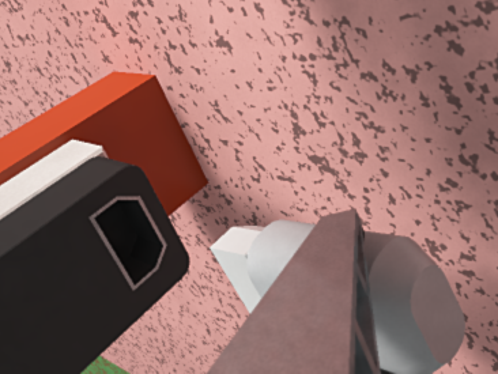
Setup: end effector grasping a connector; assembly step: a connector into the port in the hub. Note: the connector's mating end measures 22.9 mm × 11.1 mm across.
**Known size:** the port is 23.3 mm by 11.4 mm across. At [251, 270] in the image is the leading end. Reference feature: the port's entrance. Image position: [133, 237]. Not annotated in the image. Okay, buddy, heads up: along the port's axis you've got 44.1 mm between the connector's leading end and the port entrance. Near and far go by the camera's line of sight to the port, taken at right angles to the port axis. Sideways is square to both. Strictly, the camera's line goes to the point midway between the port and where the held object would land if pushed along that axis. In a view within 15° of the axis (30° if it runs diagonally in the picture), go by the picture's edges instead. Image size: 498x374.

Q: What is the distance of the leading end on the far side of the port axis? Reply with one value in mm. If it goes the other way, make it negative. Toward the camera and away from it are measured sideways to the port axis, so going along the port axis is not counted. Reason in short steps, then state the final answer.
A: Leading end at [251, 270], port at [133, 237]
Gap along the axis ≈ 44.1 mm
Pushed straight in, it lands at [144, 230]
Its miss has a component of 7.4 px away from the camera
Scale that way ≈ 3.22 px/mm
Offset = 7.4 / 3.22 = 2.3 mm
Answer: +2.3

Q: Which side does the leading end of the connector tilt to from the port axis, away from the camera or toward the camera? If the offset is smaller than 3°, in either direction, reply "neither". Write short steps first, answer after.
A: Leading end at [251, 270]
50 mm back along its center line: [422, 310]
If it were straight, that would be at [436, 338]
The difference has a component of 19.2 px toward the camera
At about 3.02 px/mm, that's 19.2 / 3.02 = 6.4 mm
Its tail end leans asin(6.4 / 50) = 7° that way, so its leading end points away from the camera
Answer: Away

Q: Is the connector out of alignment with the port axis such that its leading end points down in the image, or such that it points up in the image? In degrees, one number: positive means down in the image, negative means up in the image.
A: +4

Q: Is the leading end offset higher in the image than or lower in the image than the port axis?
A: Higher
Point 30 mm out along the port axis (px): [201, 264]
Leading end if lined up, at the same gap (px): [240, 279]
